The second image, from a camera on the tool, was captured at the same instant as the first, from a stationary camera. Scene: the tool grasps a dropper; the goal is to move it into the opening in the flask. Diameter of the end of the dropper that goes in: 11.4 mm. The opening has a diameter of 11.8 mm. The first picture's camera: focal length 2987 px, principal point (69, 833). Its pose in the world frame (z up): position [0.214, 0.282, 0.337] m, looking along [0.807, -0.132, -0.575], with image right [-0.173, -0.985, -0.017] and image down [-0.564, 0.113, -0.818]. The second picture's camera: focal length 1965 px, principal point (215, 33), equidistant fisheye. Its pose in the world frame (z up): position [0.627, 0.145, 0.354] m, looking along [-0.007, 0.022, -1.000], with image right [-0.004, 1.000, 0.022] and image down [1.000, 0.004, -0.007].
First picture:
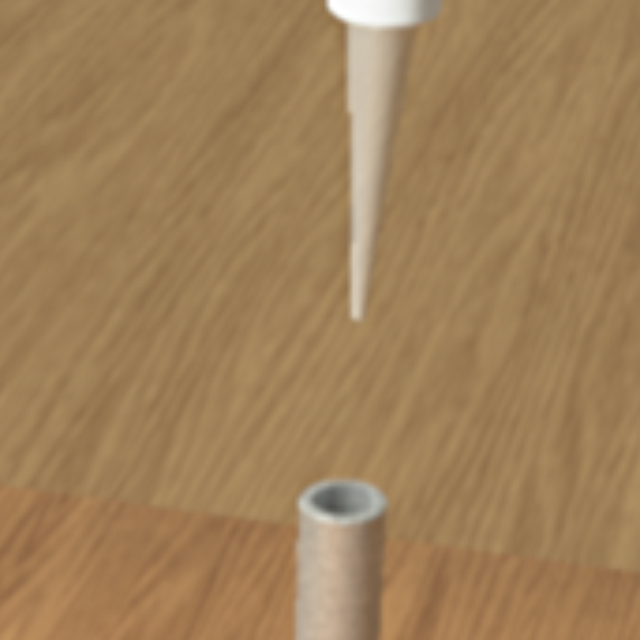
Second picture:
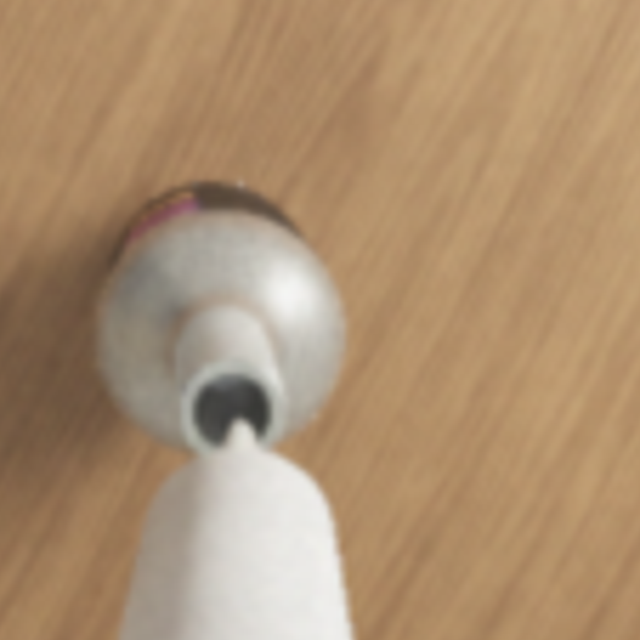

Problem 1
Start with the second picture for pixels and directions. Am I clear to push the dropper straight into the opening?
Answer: No. Tilt the dropper's rear end 2° to the right, pivoting on its tip. Shift the dropper 4.7 mm toward the bottom of the picture. Then slide it straight in.
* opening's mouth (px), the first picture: (343, 499)
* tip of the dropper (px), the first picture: (359, 318)
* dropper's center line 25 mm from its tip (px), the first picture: (370, 182)
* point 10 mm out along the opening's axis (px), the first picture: (345, 450)
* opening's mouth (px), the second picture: (232, 412)
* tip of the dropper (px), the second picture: (240, 431)
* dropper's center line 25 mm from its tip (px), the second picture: (239, 474)
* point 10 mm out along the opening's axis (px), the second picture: (234, 425)
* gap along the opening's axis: 38.4 mm
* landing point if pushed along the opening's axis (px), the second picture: (231, 380)
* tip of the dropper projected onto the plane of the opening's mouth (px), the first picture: (351, 512)
